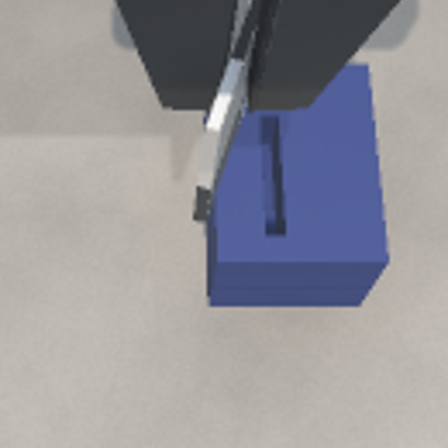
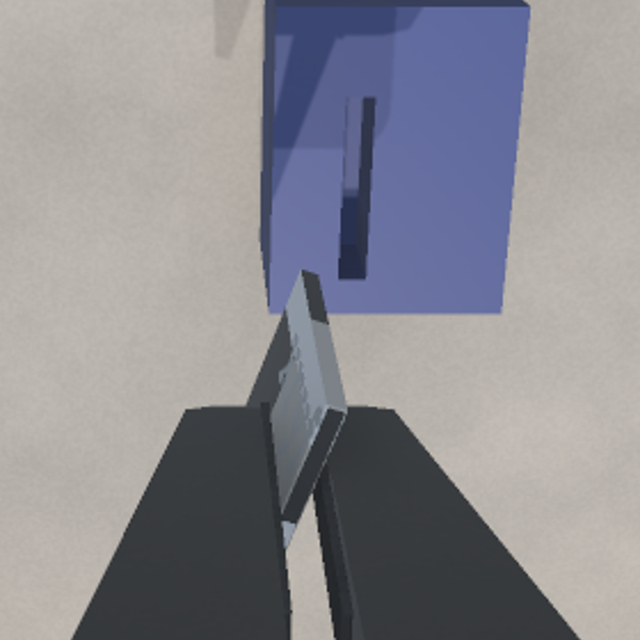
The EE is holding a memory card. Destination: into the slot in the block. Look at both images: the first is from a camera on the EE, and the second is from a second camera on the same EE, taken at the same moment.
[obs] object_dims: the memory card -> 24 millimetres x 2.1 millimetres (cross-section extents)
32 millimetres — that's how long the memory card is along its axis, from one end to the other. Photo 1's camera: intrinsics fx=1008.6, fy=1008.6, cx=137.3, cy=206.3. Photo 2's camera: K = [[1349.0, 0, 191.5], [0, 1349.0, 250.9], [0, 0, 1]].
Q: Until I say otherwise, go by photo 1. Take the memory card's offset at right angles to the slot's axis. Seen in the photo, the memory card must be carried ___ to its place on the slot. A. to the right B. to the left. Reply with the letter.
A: A
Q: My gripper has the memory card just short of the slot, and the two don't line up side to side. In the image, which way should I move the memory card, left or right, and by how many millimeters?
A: Right, 9 mm
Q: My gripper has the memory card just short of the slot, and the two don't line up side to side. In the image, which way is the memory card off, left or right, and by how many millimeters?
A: Left, 9 mm
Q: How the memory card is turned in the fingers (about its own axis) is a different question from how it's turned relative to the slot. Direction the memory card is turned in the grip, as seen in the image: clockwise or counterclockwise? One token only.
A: clockwise
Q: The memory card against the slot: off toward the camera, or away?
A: toward the camera
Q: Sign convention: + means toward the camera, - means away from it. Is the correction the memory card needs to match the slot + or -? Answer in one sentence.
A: The correction is -.
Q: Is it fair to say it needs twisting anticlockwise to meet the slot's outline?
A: Yes
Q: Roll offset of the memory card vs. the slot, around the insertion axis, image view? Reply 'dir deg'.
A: cw 19.0
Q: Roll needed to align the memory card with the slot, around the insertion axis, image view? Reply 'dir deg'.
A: ccw 19.0
